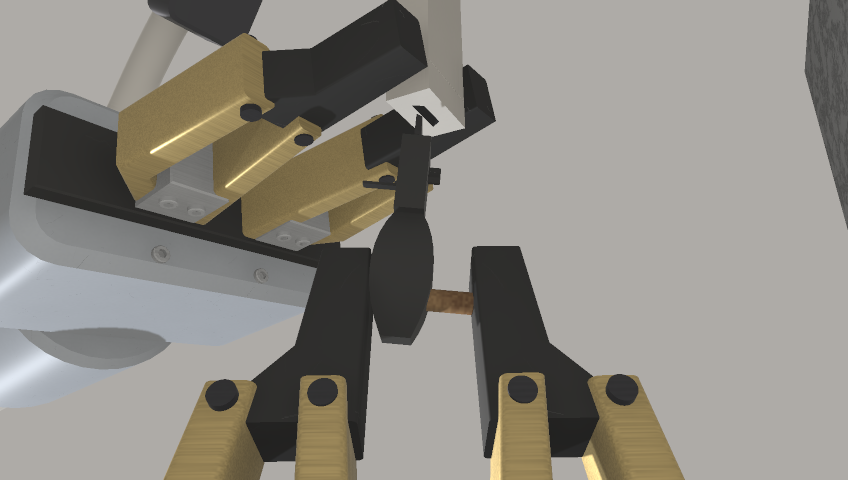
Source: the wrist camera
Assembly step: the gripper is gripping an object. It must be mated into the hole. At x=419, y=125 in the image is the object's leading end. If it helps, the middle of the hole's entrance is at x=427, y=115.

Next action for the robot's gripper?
Swing the object's back end 6° right and 4° away from the camera, pivoting on its leading end. Twist it 27° counterclockwise, as seen from its back end. Shift the object 1.8 mm right and 3.7 mm away from the camera. Then push it straight in.

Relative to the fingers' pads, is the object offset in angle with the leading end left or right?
right
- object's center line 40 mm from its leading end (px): x=400, y=295
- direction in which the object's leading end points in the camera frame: [0.09, -0.92, 0.38]
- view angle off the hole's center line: 59°

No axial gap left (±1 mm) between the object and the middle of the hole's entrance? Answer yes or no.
no
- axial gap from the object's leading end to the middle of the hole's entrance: 4.7 mm
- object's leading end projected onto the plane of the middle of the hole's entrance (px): x=419, y=106
